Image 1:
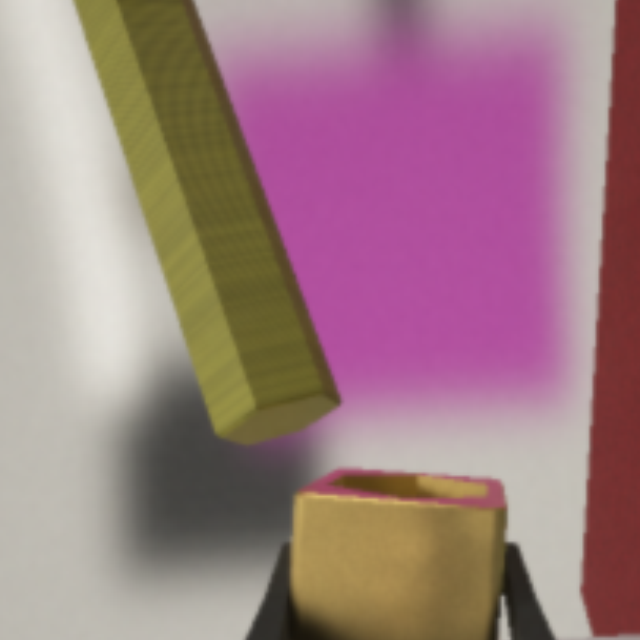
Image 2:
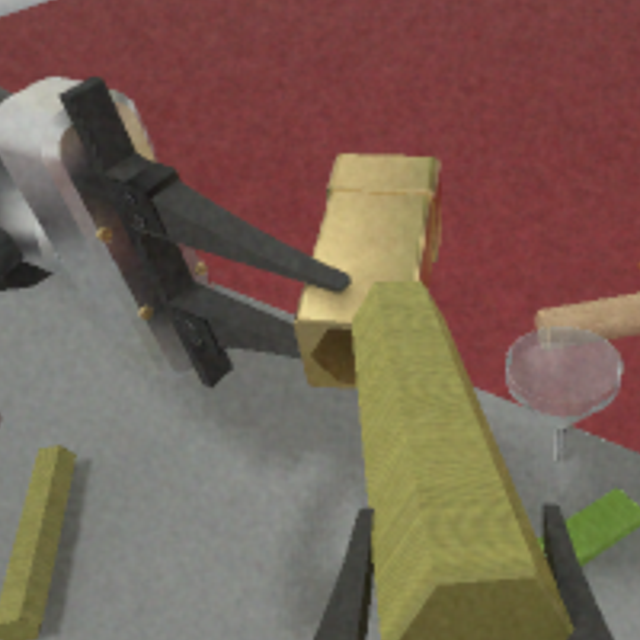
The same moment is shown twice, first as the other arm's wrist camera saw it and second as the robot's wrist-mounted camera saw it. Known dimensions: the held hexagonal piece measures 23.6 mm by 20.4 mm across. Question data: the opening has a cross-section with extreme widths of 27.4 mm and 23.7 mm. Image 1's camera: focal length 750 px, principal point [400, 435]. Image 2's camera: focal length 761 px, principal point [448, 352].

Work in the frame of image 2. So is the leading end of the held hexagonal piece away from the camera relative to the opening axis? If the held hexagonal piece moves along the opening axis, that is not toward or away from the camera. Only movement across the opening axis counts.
No
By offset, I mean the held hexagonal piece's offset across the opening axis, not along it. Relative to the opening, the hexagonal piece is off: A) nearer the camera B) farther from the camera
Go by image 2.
A
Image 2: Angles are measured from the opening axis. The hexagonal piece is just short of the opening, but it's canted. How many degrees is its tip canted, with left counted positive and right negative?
+7°
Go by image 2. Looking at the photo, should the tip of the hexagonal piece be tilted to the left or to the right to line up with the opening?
To the right.
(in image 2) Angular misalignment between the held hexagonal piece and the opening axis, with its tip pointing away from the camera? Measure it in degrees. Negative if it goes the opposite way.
28
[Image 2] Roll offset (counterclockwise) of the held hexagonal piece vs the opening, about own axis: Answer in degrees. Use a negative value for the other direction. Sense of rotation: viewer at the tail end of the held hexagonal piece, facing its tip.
-3
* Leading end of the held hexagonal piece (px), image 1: [282, 421]
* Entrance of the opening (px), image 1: [410, 484]
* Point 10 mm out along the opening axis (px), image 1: [414, 421]
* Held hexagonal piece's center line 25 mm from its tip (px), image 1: [239, 297]
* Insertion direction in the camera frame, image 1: [-0.06, 1.00, 0.07]
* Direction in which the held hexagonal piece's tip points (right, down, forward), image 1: [0.35, 0.92, -0.20]
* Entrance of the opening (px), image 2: [357, 357]
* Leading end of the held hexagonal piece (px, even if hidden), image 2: [398, 319]
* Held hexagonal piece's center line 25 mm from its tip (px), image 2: [407, 356]
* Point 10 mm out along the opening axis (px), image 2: [351, 384]
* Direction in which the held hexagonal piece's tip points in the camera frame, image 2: [-0.15, -0.38, 0.91]
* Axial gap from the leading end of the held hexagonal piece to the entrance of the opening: 7.7 mm
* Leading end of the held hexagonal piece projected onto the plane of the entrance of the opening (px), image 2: [401, 298]
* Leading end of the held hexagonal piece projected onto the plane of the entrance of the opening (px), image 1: [280, 464]
